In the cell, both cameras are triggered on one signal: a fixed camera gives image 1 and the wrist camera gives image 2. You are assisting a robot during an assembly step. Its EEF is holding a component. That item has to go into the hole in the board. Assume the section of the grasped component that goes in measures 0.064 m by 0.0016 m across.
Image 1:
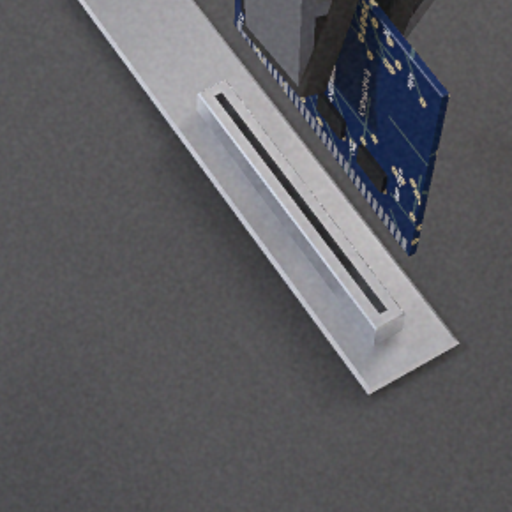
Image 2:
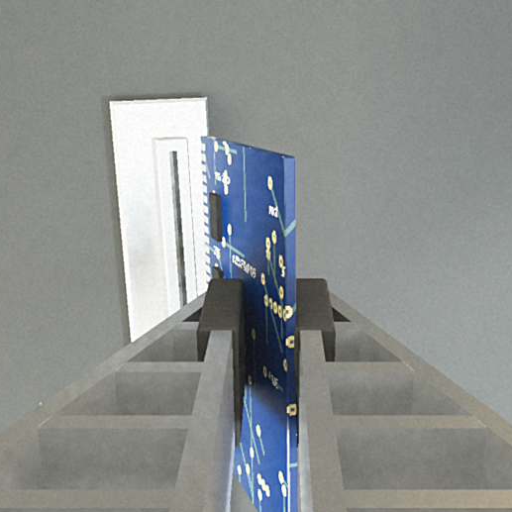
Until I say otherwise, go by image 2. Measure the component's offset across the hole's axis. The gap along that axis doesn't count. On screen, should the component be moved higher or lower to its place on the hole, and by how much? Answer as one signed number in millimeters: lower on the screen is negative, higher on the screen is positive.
-5 mm

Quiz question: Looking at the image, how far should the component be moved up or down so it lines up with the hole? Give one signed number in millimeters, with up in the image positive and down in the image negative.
-5 mm
